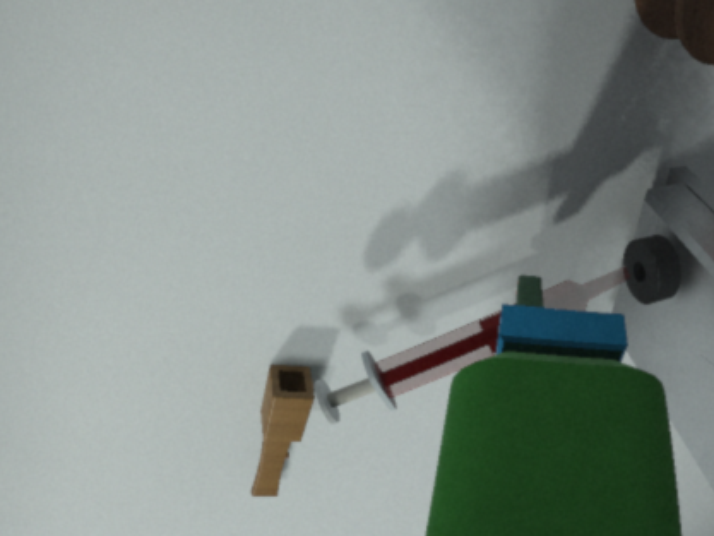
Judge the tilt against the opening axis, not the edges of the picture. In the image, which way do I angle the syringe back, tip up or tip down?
Tip down

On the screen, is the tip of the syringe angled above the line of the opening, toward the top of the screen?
Yes

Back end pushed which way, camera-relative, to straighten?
Toward the camera.

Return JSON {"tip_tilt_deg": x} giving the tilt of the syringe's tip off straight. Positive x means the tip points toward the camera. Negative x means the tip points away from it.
{"tip_tilt_deg": 11.0}

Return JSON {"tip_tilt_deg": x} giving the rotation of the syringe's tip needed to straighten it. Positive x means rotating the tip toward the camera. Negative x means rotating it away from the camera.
{"tip_tilt_deg": -11.0}

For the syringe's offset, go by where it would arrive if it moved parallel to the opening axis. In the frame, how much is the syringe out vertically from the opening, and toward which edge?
0.8 mm, toward the top edge

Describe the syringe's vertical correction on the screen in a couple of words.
Move it down

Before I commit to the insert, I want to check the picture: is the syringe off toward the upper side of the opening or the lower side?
It's off toward the upper side in the picture.
